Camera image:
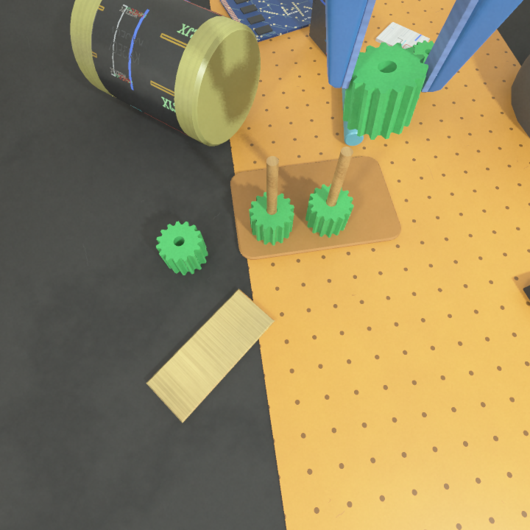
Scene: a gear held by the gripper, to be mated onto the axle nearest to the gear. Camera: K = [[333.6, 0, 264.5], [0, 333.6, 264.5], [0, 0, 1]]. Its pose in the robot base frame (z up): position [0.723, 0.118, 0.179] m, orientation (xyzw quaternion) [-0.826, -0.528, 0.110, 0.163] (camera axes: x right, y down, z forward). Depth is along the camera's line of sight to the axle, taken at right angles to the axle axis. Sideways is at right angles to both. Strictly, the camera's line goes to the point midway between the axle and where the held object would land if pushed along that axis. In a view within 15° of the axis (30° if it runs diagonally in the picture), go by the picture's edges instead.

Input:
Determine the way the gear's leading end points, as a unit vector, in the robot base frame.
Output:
[0.08, 0.09, -0.99]

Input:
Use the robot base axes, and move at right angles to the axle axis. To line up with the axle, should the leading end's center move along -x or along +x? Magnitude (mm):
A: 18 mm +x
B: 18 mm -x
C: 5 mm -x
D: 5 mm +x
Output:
C

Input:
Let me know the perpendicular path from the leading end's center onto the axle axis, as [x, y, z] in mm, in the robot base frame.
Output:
[-5.5, -3.1, 0.0]

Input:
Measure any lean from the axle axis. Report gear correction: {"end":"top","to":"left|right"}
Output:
{"end":"top","to":"right"}

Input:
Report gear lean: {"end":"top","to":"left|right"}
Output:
{"end":"top","to":"left"}

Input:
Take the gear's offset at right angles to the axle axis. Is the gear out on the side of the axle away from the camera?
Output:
No

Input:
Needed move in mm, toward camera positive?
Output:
-2 mm

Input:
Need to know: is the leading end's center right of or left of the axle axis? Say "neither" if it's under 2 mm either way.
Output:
Right

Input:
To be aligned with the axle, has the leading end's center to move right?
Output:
No

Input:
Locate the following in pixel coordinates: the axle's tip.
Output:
(347, 151)

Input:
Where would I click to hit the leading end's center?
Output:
(376, 114)

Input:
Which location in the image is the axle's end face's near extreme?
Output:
(345, 156)

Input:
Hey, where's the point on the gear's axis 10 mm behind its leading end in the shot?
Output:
(382, 89)

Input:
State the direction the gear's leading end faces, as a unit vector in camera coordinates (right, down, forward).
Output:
[0.12, 0.42, 0.90]

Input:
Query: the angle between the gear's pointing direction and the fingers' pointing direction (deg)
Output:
10.3

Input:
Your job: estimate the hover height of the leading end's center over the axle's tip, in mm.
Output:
22

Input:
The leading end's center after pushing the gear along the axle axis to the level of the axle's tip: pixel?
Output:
(360, 158)

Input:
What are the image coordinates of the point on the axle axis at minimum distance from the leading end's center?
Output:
(360, 107)
